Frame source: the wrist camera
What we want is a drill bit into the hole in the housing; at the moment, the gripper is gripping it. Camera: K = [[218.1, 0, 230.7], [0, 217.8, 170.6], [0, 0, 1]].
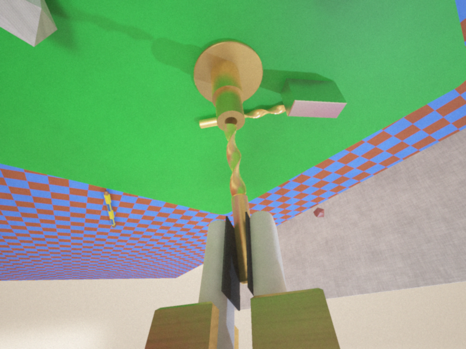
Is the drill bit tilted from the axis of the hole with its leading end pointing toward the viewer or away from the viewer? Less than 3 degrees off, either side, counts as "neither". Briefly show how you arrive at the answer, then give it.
If it were straight, the drill bit would be seen about 45° from end-on
It's seen about 47° from end-on
Its tail end leans 47 - 45 = 2° away from the viewer, so its leading end points toward the viewer
Final answer: neither

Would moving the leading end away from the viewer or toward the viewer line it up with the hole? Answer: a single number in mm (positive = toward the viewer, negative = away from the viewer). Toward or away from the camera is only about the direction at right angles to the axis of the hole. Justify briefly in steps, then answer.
Leading end at (229, 125), hole at (230, 121)
Gap along the axis ≈ 9.5 mm
Pushed straight in, it lands at (228, 114)
Its miss has a component of 7.5 px toward the viewer
Scale that way ≈ 1.21 px/mm
Offset = 7.5 / 1.21 = 6.2 mm
Final answer: -6.2
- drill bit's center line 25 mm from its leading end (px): (234, 161)
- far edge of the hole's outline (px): (231, 126)
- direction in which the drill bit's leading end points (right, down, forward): [-0.10, -0.85, 0.52]
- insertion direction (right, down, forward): [-0.09, -0.83, 0.55]
